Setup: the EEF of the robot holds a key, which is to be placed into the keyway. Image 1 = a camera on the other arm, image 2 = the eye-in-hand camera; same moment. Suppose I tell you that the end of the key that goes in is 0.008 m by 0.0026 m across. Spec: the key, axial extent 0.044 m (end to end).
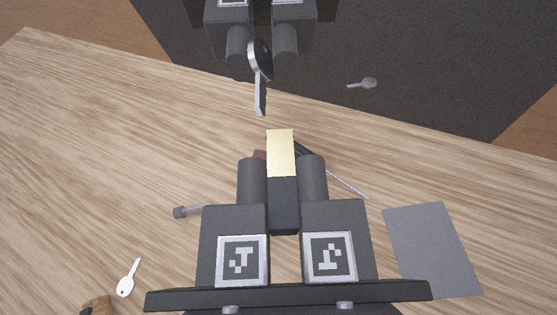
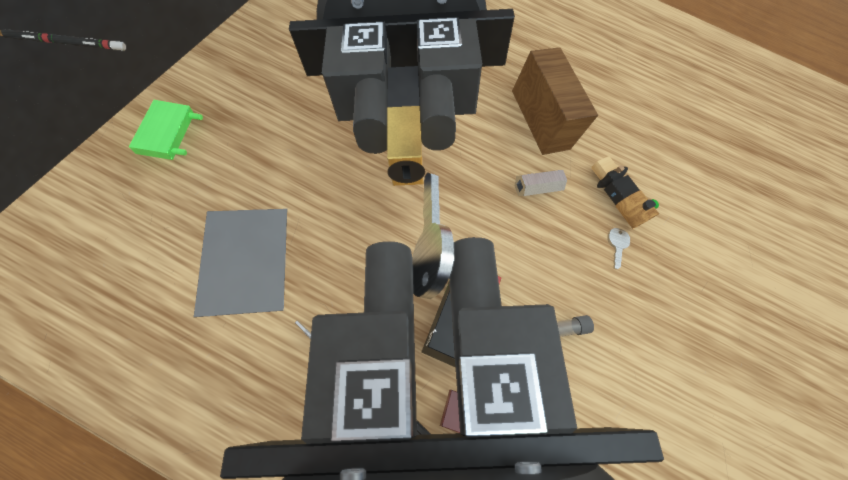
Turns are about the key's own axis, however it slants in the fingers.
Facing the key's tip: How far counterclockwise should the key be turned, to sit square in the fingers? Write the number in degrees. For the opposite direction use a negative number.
-27

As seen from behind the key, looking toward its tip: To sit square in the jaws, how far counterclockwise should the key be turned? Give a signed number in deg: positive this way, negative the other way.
27

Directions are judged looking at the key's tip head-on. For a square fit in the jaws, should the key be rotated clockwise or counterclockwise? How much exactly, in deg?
Clockwise, 27°

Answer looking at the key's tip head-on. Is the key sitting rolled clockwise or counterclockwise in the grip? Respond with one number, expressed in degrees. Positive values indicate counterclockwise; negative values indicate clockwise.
27
